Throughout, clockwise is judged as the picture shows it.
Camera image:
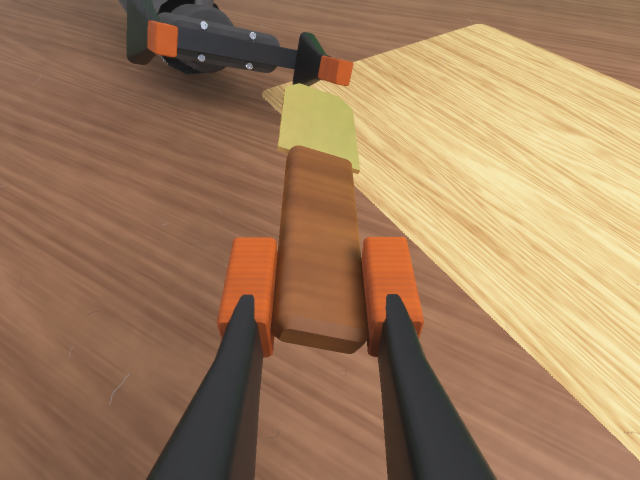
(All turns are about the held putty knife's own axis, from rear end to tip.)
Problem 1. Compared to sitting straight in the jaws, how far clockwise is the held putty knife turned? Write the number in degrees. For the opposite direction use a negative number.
+20

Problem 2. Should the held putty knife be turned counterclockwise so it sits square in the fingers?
yes
